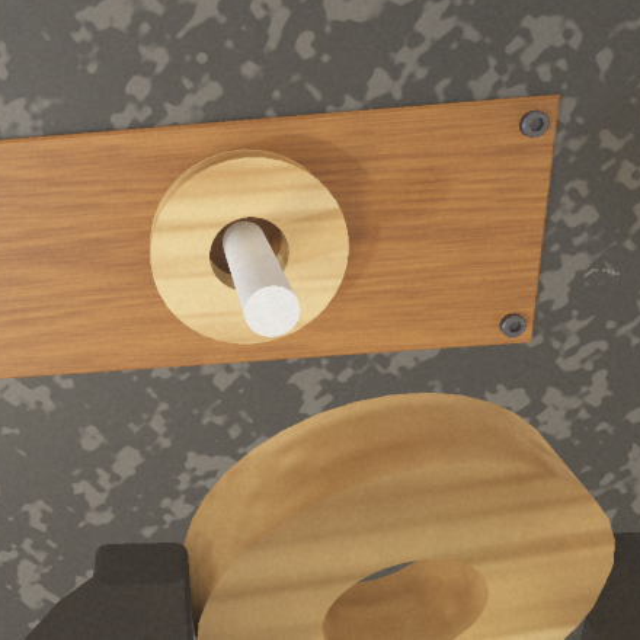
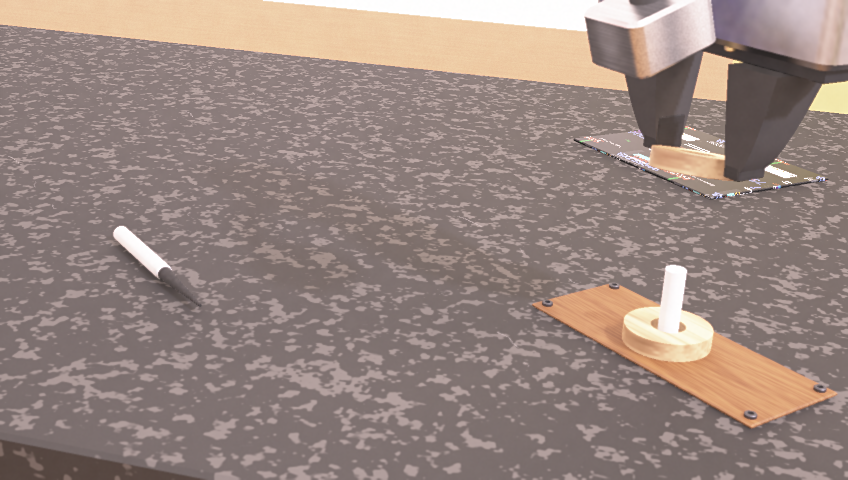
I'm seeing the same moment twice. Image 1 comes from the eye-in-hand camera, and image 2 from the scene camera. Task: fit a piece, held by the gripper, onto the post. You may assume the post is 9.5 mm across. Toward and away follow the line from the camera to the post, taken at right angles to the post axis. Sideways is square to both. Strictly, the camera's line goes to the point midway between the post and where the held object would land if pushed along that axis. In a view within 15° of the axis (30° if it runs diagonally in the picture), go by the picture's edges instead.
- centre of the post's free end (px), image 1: (272, 311)
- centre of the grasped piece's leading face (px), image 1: (369, 535)
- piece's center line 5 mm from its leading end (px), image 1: (388, 576)
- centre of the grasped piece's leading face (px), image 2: (694, 172)
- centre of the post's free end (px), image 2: (676, 269)
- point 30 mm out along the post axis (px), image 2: (684, 208)
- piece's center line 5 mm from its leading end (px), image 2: (696, 161)
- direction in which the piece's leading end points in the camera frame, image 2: [-0.15, 0.97, 0.17]
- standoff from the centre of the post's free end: 45 mm
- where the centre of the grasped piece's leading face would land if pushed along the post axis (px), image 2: (681, 264)
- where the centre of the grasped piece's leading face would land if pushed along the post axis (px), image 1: (289, 345)
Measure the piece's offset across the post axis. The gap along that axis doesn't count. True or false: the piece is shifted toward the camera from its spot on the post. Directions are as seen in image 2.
False
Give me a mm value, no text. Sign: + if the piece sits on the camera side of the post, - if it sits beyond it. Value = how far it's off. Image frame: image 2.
-7
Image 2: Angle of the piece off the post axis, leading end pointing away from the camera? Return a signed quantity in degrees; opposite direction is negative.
-12.1
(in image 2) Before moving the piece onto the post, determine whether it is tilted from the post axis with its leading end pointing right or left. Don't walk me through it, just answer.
left
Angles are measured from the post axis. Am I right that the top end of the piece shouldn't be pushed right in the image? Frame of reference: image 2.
Yes
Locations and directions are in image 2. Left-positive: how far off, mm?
-2 mm
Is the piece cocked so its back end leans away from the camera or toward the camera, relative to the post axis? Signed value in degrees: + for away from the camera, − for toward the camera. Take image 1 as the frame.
12.3
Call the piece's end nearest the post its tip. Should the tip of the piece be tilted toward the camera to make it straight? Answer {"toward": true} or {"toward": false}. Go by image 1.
{"toward": false}
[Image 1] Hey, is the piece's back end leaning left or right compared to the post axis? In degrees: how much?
right, 1.7°
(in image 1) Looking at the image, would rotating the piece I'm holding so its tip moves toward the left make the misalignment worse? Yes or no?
Yes
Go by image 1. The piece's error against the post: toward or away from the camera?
Away
